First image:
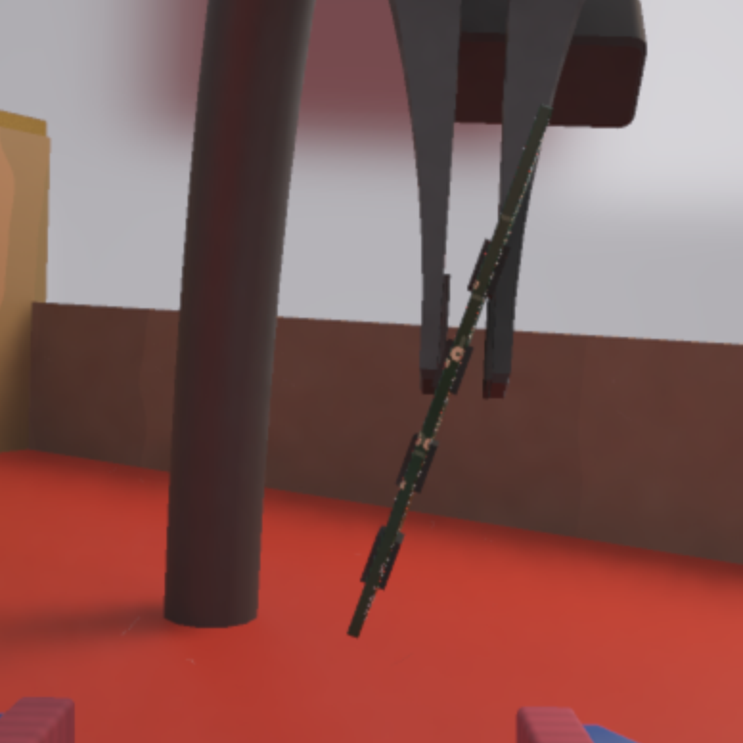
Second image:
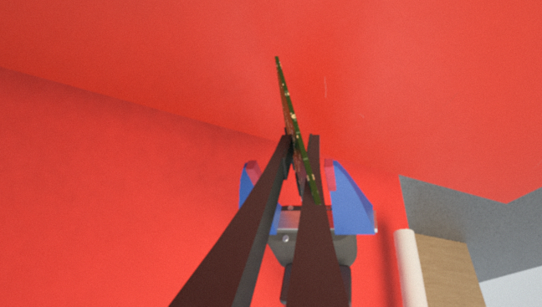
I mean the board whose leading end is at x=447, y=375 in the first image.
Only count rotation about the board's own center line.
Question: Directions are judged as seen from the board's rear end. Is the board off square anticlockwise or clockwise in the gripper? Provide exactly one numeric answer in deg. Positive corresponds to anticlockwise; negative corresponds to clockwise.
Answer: 17
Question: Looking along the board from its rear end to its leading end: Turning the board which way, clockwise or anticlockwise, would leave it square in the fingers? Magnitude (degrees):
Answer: clockwise, 17°
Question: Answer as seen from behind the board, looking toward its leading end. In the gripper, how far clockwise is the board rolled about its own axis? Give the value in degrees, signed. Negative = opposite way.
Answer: -17
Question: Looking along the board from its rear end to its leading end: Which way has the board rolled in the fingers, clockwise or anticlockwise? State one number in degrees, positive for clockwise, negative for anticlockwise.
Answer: -17
